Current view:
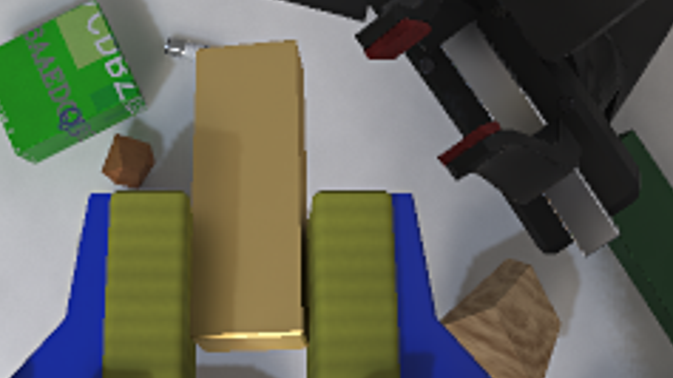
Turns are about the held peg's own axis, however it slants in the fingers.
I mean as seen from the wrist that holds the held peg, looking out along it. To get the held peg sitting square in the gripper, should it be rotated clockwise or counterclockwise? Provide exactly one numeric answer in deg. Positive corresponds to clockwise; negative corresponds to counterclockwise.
10
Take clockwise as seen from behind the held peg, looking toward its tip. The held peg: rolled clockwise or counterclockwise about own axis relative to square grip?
Counterclockwise
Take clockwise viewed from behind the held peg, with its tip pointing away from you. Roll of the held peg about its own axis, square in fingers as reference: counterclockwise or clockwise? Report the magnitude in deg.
Counterclockwise, 10 degrees
